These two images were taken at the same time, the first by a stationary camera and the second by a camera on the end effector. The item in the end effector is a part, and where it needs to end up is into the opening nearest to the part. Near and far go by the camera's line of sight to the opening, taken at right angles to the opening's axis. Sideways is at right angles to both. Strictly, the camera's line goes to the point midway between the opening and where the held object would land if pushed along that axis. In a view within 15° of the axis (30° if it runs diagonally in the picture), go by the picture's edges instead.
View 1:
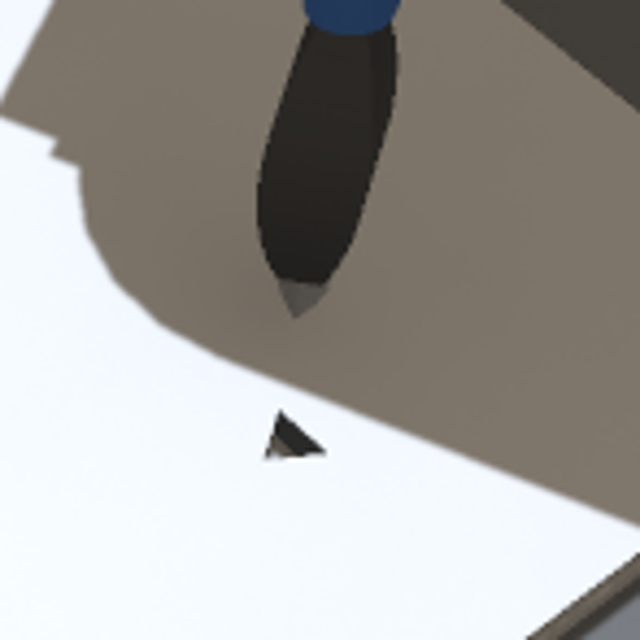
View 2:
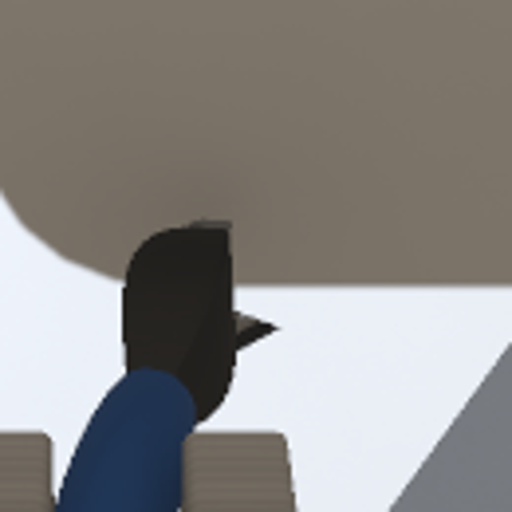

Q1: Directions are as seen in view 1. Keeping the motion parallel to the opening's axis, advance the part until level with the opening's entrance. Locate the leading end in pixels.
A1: x=295, y=312
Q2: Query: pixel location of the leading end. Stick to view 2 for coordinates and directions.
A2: x=214, y=226
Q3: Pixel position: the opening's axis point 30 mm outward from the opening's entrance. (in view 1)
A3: x=397, y=239
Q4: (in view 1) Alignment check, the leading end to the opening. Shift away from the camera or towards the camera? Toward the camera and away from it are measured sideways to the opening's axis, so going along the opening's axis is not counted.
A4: Towards
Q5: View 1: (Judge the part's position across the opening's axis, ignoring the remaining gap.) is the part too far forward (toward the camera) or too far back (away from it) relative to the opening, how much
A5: too far back, 15 mm
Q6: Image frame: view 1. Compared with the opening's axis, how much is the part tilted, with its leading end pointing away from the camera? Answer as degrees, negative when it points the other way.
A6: -6
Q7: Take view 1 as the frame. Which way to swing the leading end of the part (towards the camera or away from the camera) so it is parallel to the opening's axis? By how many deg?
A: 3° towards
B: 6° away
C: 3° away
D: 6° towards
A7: B
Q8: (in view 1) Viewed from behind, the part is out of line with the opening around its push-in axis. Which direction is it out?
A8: Counterclockwise
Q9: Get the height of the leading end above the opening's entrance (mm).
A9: 1
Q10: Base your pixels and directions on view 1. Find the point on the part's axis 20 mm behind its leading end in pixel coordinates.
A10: x=325, y=145
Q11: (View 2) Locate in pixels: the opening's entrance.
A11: x=249, y=330
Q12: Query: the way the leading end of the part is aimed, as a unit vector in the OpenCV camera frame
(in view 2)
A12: [0.22, -0.38, 0.90]
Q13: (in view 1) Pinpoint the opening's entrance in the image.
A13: x=290, y=440
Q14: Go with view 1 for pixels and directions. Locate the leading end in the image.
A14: x=297, y=308
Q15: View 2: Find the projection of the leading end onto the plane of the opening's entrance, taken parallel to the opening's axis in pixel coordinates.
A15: x=214, y=223
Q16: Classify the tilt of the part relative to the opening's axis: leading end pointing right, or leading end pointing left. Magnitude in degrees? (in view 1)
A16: 13° right
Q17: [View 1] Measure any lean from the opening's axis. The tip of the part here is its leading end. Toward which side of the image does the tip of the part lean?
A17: Right
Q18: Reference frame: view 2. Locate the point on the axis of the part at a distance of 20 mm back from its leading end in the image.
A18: x=182, y=319
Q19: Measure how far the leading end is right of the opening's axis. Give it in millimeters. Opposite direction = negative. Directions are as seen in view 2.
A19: -3
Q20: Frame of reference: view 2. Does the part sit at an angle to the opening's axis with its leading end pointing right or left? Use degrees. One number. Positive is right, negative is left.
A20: +12
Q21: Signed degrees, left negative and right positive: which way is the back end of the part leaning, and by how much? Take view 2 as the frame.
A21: -12°
